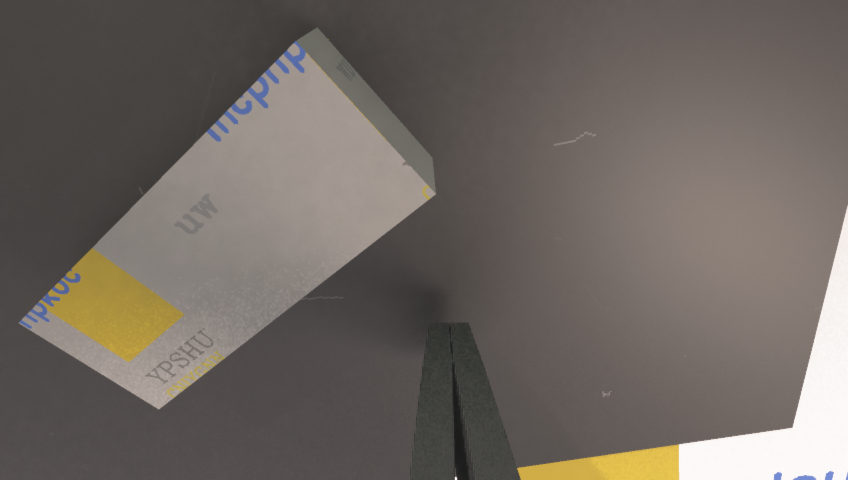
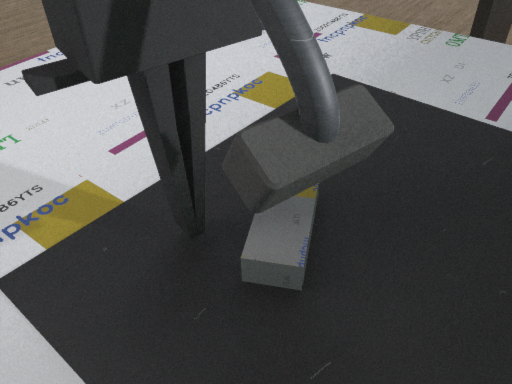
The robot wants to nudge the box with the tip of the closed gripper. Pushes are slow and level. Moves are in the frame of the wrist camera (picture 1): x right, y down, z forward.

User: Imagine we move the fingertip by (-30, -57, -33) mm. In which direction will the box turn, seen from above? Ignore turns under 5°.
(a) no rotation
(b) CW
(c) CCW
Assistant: c

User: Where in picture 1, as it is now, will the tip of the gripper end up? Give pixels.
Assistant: (305, 113)

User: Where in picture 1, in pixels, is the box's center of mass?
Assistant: (229, 238)

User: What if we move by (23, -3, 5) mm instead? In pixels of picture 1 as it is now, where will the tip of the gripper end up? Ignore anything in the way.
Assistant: (527, 340)
